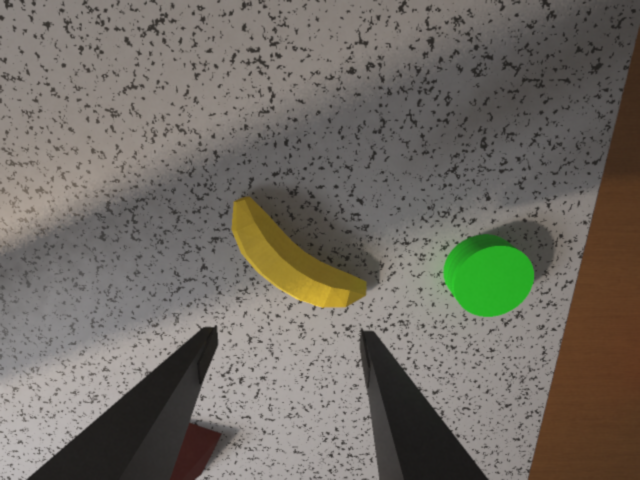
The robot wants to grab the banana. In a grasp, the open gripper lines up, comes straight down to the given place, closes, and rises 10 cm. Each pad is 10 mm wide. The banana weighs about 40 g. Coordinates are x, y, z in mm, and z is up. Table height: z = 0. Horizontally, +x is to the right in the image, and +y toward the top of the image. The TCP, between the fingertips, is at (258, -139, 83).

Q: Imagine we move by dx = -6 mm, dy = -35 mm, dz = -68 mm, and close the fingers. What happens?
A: The fingers miss it, and close on air.

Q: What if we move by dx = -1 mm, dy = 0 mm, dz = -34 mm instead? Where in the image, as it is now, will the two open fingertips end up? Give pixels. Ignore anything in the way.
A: (234, 295) and (351, 298)

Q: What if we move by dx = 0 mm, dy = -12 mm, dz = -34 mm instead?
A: (236, 316) and (352, 319)
